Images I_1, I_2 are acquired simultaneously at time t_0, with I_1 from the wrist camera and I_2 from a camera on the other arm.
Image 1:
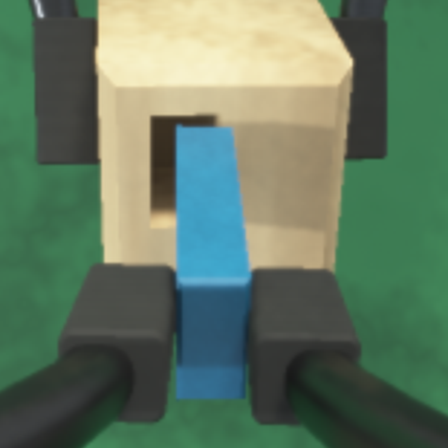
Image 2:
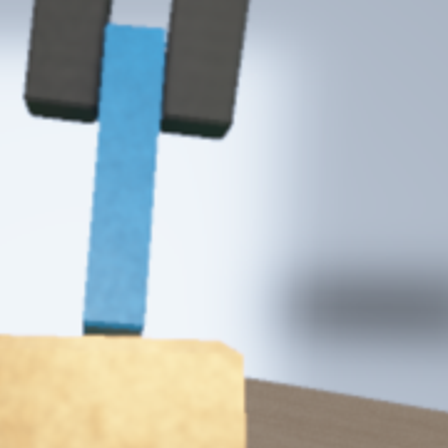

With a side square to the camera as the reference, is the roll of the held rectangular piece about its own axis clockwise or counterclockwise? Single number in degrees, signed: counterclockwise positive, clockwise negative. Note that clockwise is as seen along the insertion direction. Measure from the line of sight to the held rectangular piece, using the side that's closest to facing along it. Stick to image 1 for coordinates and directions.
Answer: -4

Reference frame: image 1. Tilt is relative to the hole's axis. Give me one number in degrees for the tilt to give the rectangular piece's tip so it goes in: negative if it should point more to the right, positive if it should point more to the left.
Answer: +3°

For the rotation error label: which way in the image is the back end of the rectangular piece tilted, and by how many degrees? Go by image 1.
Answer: Left, 3°

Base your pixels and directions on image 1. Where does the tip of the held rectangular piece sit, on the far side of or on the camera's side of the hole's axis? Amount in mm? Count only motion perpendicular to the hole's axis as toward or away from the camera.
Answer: 0 mm

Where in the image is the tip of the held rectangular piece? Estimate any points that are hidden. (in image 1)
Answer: (203, 176)

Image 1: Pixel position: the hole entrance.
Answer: (185, 172)

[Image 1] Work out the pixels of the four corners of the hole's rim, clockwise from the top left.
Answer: (150, 115), (220, 114), (217, 226), (150, 228)

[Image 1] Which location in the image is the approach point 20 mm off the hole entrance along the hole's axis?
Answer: (195, 244)

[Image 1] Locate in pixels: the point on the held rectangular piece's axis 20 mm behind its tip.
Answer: (207, 248)

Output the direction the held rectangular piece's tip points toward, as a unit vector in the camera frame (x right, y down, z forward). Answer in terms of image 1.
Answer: [-0.07, -0.47, 0.88]

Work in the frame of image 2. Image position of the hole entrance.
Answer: (128, 367)

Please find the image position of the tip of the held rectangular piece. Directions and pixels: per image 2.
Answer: (111, 343)

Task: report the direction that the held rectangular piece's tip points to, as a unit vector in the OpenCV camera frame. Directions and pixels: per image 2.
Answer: [-0.08, 0.98, -0.18]

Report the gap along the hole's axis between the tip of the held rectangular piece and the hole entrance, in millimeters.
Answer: 3

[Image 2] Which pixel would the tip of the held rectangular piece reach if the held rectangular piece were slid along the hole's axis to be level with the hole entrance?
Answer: (110, 365)

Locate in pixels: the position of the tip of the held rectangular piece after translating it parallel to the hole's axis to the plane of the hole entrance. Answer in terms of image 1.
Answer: (201, 167)

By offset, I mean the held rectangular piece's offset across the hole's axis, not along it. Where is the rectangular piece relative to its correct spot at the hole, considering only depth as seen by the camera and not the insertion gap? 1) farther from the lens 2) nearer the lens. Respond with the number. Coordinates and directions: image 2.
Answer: 2

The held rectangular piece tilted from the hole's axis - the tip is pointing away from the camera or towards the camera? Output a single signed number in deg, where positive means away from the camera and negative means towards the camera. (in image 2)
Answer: 1
